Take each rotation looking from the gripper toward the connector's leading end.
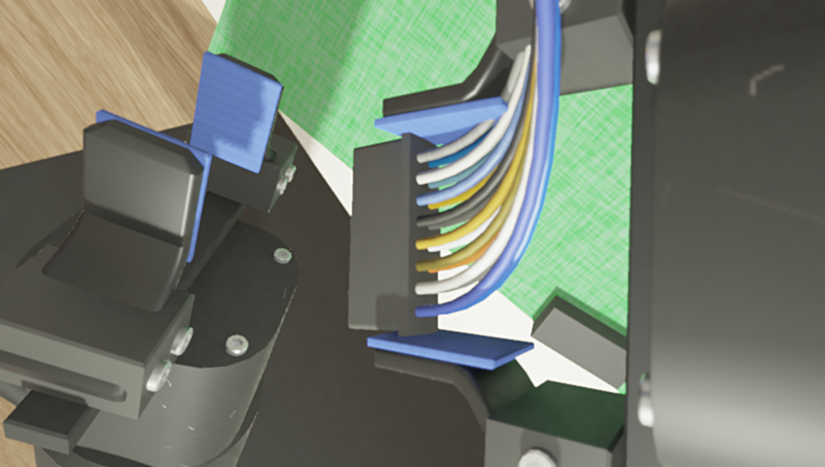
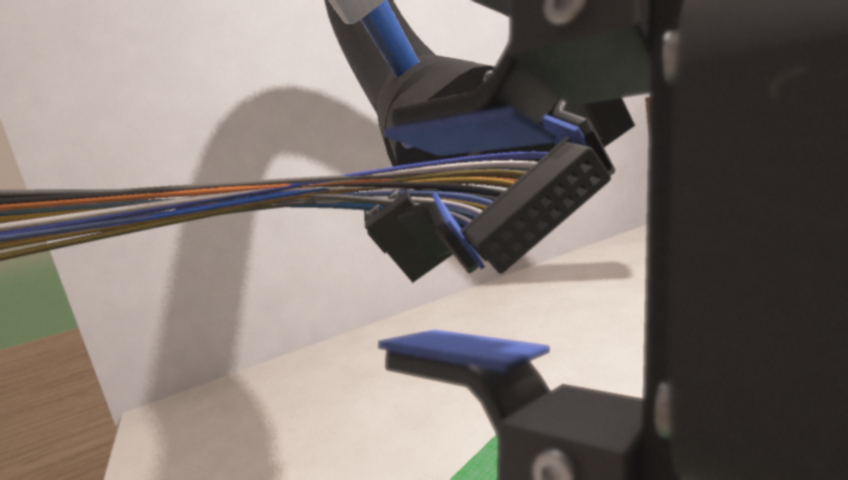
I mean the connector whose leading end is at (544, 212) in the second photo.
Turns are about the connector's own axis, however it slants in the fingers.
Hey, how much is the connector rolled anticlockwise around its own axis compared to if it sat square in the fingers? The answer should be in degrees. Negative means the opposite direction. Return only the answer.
-5

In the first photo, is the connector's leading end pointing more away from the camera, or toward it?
Away

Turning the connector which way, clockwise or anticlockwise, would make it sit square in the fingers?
Anticlockwise
